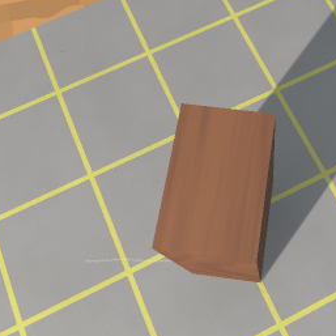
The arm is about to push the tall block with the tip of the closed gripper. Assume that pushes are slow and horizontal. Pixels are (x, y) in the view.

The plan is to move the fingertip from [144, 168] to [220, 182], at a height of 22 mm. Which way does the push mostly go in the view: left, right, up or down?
right

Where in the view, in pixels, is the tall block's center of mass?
[227, 207]

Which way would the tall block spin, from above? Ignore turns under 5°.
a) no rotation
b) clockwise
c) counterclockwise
b
